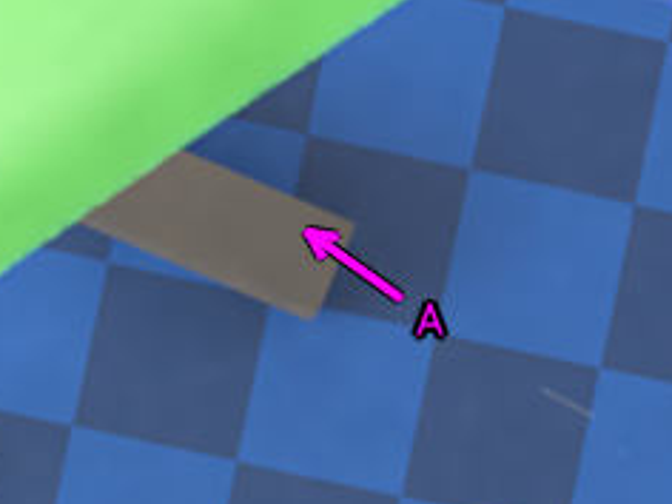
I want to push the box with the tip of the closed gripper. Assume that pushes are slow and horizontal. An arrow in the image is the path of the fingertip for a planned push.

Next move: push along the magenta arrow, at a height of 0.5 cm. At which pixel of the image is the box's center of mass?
(210, 221)

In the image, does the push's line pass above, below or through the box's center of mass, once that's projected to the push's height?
Above it

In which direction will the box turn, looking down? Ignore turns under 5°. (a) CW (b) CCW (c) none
b
